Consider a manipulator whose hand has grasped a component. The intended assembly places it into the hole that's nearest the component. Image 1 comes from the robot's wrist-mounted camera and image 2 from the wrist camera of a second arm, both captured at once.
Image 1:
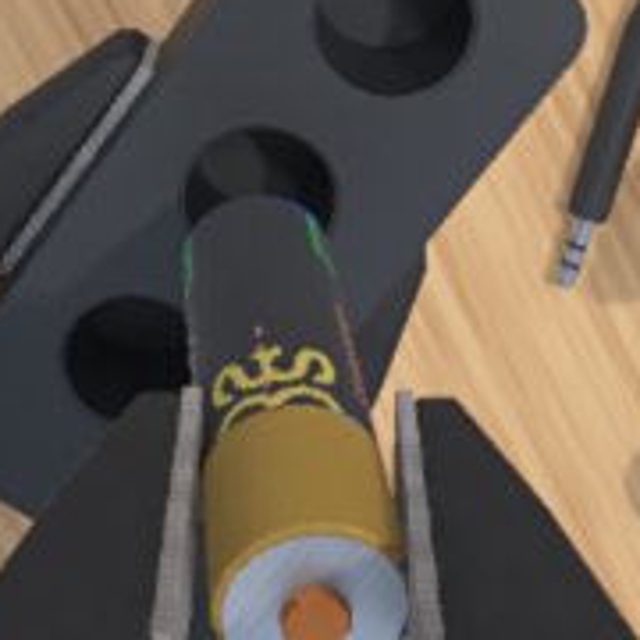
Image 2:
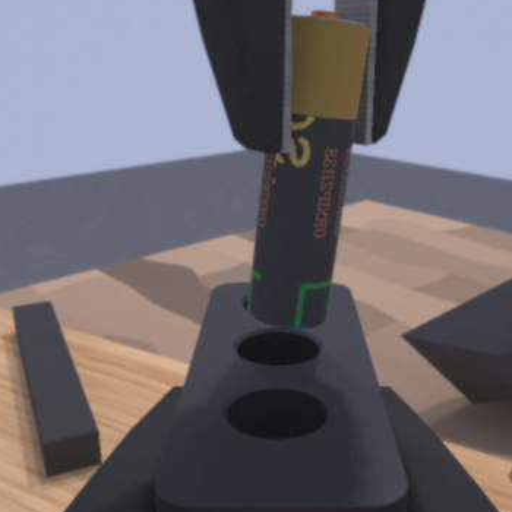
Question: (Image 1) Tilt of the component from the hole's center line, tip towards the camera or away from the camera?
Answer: towards
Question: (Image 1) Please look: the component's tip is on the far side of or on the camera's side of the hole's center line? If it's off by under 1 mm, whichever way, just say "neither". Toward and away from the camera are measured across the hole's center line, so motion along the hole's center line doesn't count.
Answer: far side
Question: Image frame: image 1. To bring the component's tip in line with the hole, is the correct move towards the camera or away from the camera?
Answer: towards
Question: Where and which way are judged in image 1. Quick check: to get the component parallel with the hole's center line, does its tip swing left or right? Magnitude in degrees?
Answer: right, 6°
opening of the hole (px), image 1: (259, 202)
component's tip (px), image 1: (255, 259)
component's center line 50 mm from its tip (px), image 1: (314, 612)
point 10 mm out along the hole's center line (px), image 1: (256, 244)
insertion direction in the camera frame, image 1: [0.03, -0.32, 0.95]
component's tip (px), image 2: (286, 314)
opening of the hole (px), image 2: (278, 345)
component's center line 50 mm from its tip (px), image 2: (325, 21)
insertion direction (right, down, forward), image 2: [0.00, 0.96, 0.29]
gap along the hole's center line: 7 mm
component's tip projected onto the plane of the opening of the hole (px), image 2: (286, 351)
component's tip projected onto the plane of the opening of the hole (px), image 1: (257, 228)
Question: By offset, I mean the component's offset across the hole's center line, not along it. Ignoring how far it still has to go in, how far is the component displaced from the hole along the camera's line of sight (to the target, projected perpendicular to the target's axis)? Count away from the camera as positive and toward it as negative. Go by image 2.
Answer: -3 mm
